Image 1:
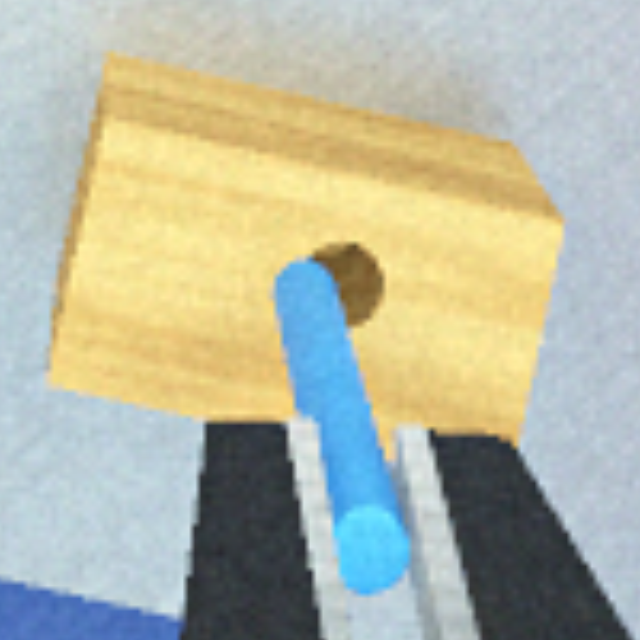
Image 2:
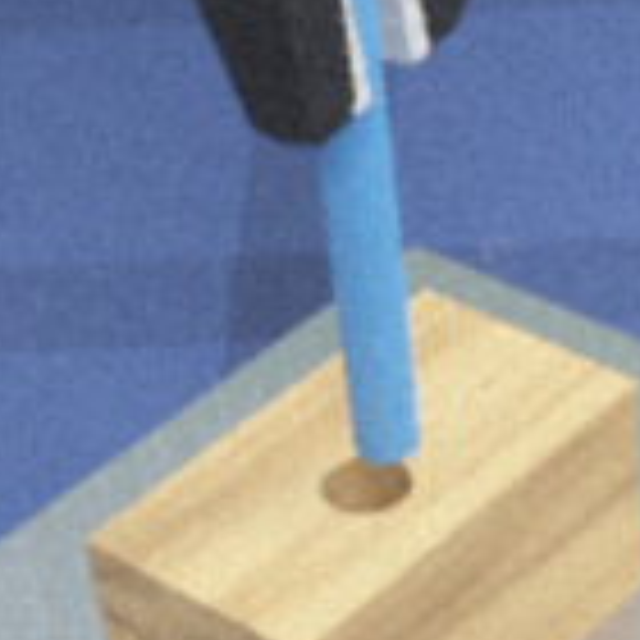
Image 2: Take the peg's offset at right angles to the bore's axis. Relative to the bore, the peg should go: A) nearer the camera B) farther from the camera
A

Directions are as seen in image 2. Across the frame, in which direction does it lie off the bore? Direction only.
right

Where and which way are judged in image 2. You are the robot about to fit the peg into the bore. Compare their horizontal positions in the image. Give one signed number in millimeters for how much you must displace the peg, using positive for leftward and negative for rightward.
+1.8 mm
